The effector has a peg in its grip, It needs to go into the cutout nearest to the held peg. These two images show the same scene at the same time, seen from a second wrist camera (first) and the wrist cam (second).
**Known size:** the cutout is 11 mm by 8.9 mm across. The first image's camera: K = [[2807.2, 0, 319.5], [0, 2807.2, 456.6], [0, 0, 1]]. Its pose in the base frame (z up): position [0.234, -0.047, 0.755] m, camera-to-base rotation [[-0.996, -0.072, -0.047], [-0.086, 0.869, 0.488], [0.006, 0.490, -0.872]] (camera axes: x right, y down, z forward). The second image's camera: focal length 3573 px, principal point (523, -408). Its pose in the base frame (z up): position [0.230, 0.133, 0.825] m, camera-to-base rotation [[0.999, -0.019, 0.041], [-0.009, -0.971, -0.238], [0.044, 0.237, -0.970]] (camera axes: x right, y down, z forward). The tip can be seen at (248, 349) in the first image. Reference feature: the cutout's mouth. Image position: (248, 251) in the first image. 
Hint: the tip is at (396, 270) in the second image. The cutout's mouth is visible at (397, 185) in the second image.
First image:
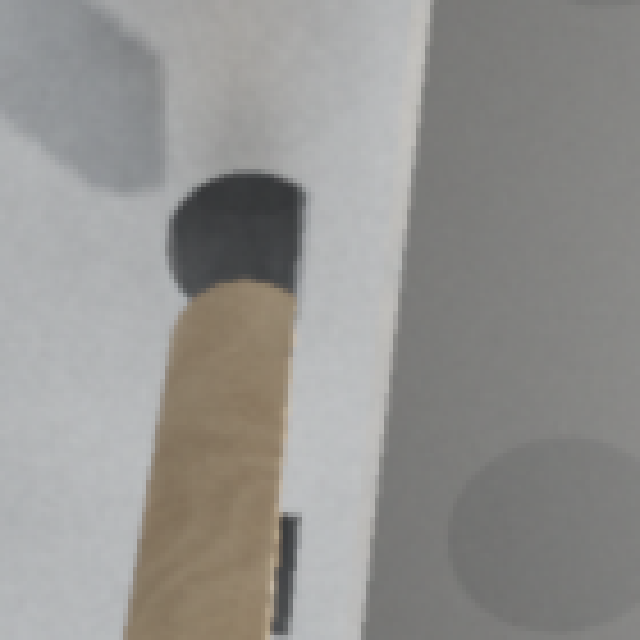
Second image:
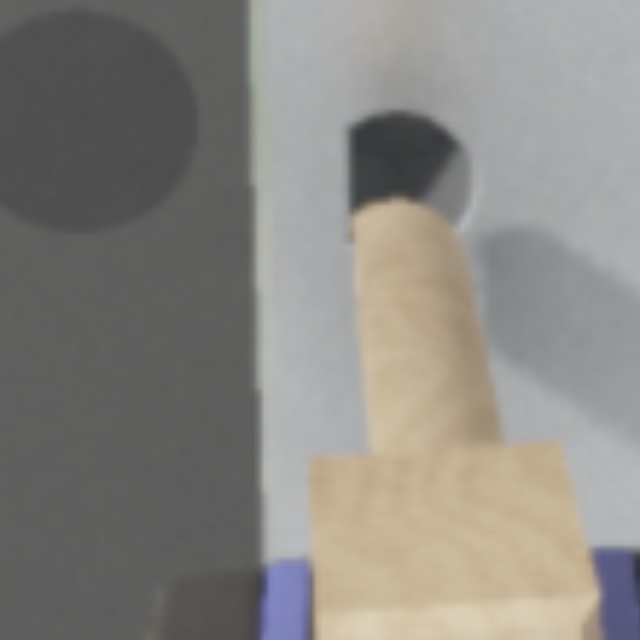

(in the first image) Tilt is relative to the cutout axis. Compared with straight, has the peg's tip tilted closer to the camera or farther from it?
Closer to the camera.
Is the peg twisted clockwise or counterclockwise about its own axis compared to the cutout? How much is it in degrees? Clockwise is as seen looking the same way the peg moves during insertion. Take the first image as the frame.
counterclockwise, 1.5 degrees
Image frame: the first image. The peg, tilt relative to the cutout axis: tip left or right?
right
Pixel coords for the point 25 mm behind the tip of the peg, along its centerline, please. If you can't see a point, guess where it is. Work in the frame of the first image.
(219, 603)
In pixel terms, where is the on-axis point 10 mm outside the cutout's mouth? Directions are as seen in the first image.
(246, 319)
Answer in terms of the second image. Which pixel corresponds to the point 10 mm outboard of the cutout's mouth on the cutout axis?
(398, 244)
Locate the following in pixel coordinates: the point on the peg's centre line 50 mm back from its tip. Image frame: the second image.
(439, 570)
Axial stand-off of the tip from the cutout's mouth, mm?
14 mm
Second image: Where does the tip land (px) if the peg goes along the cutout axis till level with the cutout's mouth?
(394, 186)
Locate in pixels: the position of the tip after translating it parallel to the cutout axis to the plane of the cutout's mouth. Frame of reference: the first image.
(251, 250)
